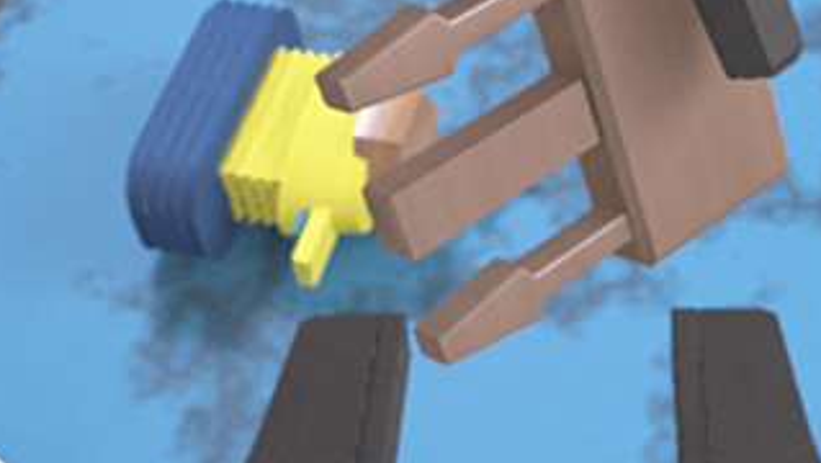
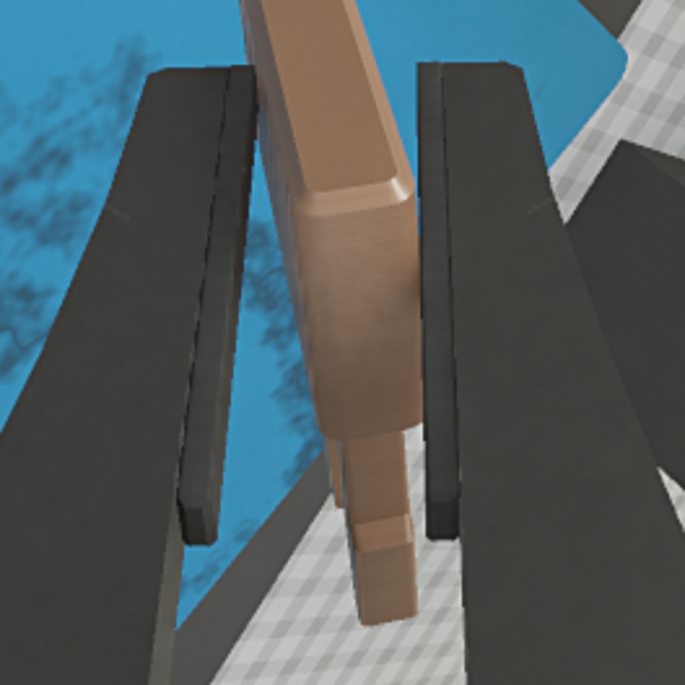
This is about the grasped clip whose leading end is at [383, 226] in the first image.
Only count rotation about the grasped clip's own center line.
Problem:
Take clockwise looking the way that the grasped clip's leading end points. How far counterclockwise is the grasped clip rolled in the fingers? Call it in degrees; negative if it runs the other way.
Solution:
11

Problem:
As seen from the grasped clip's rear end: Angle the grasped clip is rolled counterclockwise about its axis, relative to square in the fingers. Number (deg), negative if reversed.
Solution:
11

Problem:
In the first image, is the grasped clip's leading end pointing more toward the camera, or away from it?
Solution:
toward

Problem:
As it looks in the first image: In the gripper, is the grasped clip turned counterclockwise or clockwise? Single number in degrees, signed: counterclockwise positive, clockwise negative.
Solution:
-11

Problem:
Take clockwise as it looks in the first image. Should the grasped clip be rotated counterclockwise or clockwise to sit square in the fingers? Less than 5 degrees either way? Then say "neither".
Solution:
counterclockwise
